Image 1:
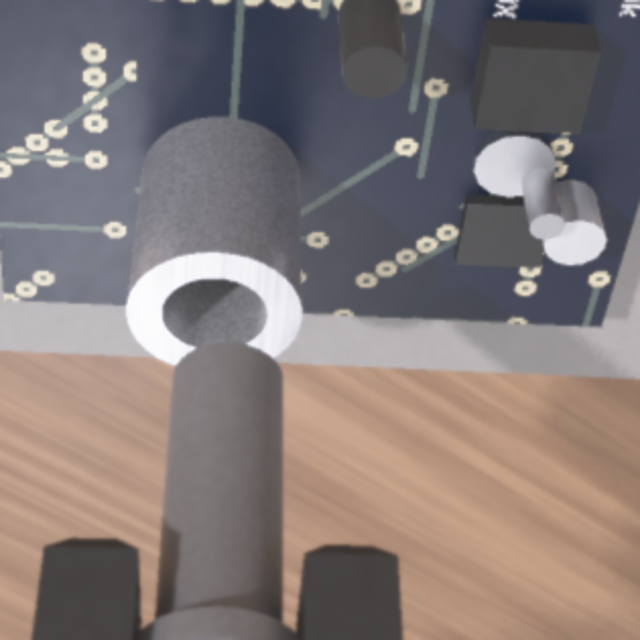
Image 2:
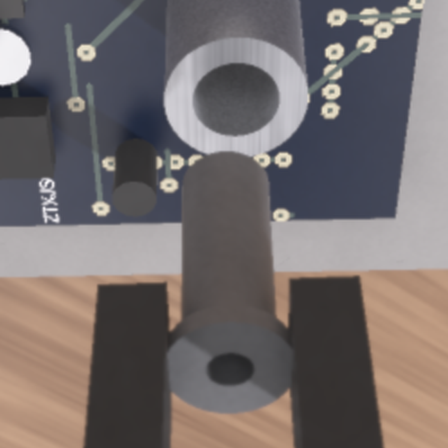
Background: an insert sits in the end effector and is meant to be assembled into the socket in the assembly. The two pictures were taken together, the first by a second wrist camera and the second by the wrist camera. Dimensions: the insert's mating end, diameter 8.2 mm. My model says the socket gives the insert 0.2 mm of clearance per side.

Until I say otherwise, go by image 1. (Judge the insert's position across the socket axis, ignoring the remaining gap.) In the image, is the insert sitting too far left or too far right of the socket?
Right
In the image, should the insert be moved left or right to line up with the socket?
Left
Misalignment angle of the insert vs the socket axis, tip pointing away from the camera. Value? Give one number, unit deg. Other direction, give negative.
0.0
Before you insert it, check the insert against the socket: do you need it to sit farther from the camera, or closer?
Farther
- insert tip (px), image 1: [228, 379]
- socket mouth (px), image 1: [214, 314]
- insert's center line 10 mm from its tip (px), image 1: [223, 493]
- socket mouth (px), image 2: [236, 100]
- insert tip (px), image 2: [225, 186]
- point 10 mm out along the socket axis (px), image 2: [238, 164]
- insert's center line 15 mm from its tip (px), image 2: [228, 295]
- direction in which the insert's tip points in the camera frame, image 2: [0.03, -0.75, 0.66]
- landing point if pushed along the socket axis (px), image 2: [223, 127]
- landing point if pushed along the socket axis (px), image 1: [231, 288]
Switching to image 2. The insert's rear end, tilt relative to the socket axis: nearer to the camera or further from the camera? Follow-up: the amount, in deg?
0.0°
